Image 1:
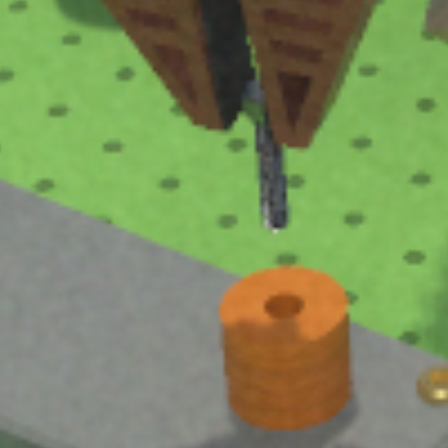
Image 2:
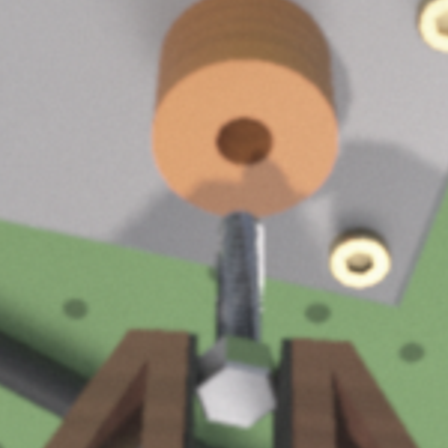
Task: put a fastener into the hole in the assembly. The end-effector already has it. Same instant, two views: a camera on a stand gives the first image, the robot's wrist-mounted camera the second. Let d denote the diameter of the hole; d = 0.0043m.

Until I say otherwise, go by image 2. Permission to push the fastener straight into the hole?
Yes. It's lined up and straight, so guide it straight in.
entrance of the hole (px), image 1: [283, 306]
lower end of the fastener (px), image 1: [275, 223]
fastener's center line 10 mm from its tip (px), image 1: [269, 147]
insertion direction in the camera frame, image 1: [0.02, 0.88, 0.47]
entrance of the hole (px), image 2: [244, 141]
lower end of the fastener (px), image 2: [239, 226]
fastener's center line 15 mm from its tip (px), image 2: [237, 369]
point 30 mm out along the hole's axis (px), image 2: [243, 416]
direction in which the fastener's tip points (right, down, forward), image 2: [0.04, -0.53, 0.84]
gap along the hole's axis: 11 mm
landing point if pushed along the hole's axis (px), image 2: [240, 141]
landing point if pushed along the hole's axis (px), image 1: [281, 305]
